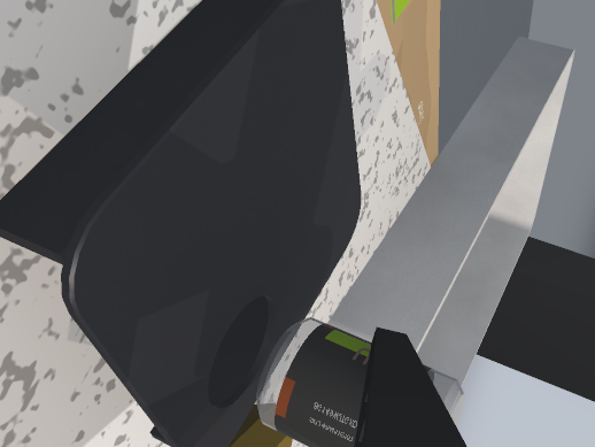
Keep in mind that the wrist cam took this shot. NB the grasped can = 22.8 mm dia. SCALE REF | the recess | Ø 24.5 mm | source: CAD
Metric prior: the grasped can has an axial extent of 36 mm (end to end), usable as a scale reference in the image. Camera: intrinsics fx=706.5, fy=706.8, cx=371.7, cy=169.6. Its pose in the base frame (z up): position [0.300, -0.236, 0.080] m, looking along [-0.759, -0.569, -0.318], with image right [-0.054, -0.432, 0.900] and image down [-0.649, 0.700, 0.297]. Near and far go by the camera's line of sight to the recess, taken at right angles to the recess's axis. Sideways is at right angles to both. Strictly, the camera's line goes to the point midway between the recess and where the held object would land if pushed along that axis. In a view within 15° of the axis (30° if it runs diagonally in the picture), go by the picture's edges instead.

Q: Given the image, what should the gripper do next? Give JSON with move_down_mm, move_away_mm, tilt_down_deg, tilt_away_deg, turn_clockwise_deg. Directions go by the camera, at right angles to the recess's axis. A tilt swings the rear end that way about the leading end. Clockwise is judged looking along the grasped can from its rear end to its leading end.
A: {"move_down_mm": 0.4, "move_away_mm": -0.6, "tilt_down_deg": 0, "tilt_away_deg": 0, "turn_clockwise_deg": 0}
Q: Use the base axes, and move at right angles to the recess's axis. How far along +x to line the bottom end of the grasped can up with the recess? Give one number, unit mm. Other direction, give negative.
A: 0
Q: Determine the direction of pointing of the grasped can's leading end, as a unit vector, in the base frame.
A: [0.01, -0.01, -1.00]
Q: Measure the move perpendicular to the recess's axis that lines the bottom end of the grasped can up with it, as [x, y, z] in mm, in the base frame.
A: [0.4, 0.5, 0.0]
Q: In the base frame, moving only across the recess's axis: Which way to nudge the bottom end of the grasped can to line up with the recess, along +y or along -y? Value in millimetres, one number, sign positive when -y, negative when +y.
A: -1
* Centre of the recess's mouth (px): [243, 351]
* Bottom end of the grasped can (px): [282, 366]
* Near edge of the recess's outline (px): [221, 341]
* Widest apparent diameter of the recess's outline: 123 px
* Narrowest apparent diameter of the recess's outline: 46 px
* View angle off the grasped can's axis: 71°
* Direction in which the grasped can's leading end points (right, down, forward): [-0.90, -0.30, 0.32]
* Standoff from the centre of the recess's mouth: 9 mm
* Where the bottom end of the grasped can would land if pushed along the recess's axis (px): [245, 350]
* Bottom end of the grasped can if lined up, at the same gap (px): [280, 368]
